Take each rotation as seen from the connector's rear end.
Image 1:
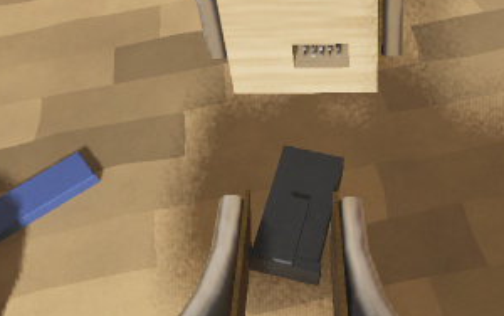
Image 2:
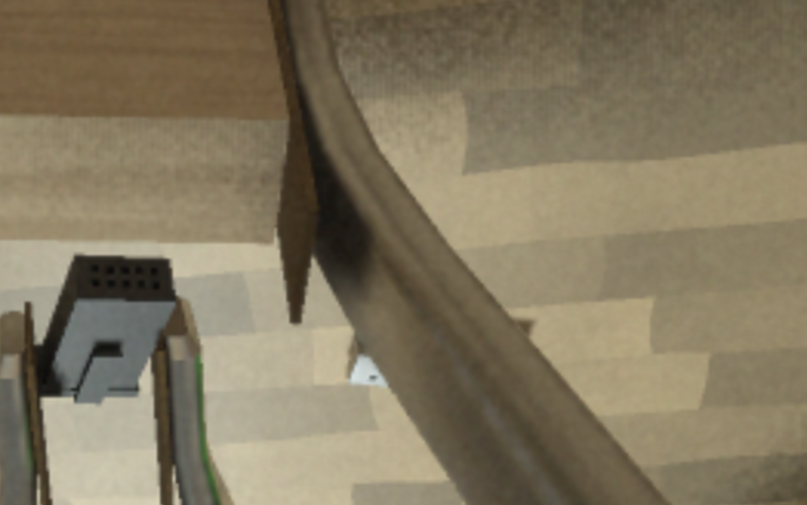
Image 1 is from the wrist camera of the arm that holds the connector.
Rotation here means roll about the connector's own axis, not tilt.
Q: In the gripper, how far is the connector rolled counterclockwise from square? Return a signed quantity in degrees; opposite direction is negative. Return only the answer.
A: +1
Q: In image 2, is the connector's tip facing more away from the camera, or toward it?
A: Toward
